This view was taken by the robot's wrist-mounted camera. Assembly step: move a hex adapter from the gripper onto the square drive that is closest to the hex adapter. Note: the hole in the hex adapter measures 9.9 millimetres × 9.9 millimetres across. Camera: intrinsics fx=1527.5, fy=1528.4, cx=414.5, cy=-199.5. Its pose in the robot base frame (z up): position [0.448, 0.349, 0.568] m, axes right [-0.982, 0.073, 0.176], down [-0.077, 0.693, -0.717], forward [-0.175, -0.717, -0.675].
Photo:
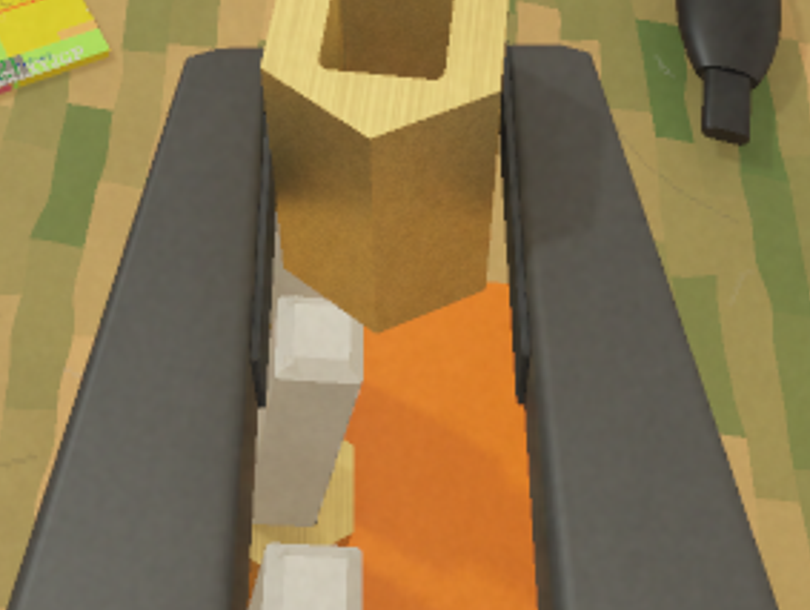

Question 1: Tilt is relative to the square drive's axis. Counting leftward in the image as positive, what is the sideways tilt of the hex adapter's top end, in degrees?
9°
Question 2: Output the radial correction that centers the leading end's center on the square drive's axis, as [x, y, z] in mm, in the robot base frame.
[2.7, -3.6, 0.0]
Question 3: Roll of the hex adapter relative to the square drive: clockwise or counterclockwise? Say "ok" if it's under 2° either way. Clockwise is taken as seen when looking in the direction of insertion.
Clockwise
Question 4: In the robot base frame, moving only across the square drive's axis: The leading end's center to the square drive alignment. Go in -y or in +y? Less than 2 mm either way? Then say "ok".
-y
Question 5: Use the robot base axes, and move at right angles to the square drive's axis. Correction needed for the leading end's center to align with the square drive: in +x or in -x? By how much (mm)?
+x, 3 mm
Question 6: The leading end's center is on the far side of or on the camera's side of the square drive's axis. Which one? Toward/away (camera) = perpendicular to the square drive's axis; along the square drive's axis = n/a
Camera's side
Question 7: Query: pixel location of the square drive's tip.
(322,331)
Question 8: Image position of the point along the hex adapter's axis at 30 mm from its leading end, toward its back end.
(388,32)
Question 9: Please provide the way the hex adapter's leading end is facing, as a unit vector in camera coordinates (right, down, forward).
[0.00, 0.71, 0.70]
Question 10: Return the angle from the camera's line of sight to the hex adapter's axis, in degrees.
30°
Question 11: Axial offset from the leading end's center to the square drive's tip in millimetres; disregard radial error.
27 mm
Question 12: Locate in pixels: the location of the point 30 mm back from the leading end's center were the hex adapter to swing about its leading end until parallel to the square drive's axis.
(453,30)
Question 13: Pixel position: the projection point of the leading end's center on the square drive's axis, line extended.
(360,193)
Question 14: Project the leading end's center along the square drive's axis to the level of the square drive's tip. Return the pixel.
(348,364)
